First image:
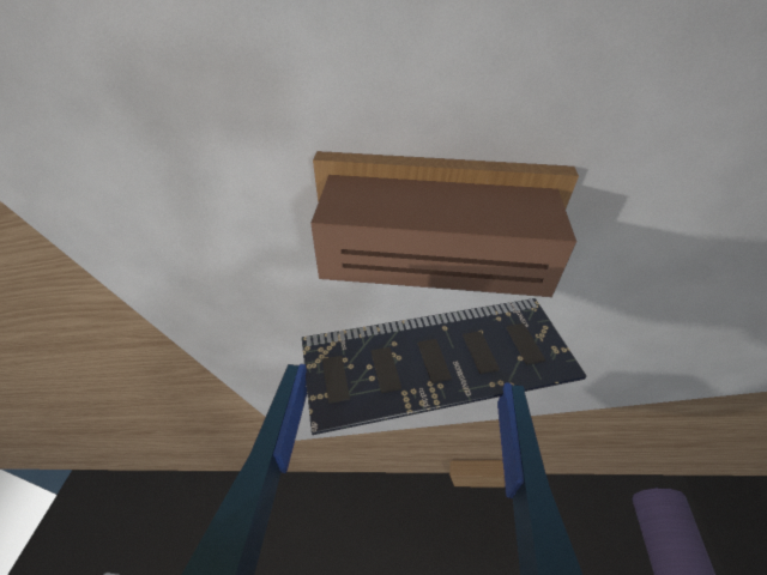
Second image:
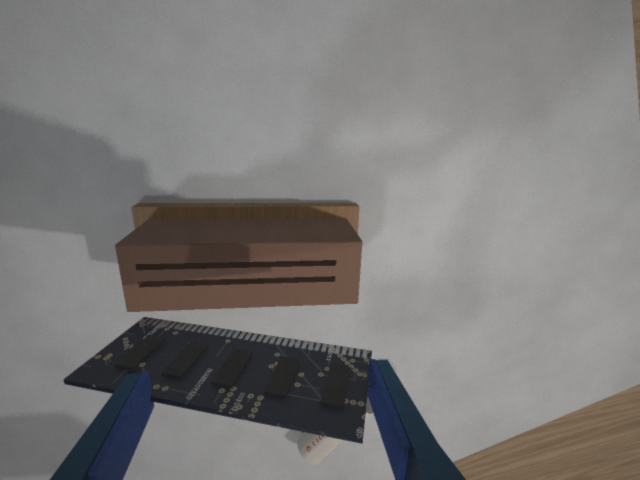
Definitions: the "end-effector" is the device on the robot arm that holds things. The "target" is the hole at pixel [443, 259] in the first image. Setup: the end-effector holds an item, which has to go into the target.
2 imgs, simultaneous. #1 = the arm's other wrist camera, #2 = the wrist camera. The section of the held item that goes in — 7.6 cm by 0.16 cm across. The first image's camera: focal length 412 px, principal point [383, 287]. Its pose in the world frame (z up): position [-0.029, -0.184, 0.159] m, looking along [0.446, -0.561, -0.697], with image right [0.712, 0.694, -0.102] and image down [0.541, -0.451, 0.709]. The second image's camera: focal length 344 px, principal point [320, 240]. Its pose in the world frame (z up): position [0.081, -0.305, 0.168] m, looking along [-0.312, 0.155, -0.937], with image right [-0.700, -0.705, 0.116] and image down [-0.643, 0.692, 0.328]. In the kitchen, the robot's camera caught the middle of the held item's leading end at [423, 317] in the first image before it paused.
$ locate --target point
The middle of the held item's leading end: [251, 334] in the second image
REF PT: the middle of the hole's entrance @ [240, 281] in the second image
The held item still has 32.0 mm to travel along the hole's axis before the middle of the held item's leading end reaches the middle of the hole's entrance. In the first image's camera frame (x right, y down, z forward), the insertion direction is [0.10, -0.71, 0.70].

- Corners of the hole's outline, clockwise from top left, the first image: [342, 249], [547, 264], [545, 269], [343, 254]
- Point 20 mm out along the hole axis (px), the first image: [443, 298]
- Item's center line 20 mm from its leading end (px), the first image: [443, 371]
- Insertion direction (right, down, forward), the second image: [-0.12, -0.33, 0.94]
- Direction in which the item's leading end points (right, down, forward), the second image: [0.20, -0.32, 0.93]
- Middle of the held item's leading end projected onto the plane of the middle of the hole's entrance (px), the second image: [256, 287]
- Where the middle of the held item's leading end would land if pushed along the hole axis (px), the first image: [426, 251]
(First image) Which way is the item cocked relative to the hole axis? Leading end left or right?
Left
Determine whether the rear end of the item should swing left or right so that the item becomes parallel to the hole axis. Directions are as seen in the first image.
Left
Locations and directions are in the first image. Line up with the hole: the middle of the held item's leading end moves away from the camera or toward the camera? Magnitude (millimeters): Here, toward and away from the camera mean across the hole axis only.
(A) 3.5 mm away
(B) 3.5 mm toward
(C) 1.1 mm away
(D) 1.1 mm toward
A
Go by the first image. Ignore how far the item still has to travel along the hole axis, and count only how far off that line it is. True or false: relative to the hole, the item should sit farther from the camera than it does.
True
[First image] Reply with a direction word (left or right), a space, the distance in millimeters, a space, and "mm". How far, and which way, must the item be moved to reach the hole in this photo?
right 6.1 mm
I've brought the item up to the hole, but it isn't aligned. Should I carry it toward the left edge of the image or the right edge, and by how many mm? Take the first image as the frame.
The right edge, 6.1 mm
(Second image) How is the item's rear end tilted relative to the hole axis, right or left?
Left
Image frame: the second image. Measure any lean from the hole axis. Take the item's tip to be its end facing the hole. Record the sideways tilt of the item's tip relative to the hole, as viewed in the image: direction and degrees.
Right, 18°
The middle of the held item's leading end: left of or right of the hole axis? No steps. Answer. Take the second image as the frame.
Right
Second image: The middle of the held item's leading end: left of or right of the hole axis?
Right
